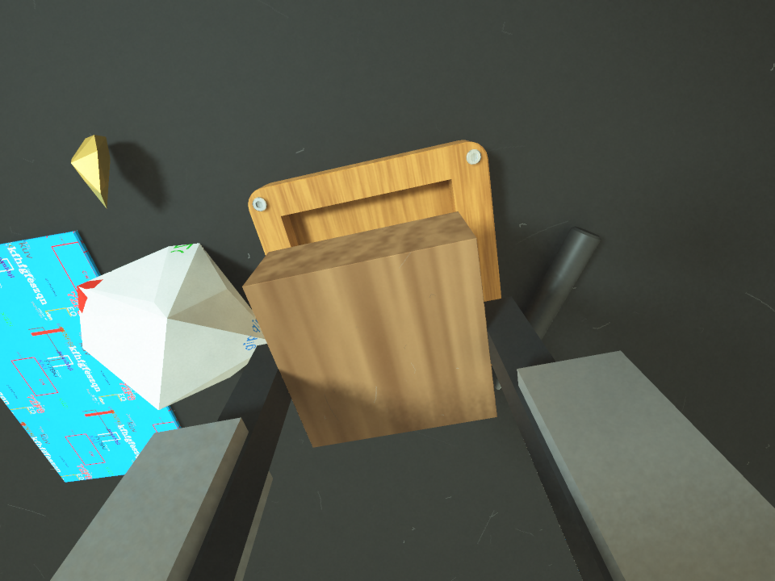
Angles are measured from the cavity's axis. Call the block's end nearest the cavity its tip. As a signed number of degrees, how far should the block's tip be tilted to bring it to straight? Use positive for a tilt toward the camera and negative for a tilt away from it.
-2.2°
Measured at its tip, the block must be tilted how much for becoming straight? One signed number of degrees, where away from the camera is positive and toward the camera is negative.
+2.2°
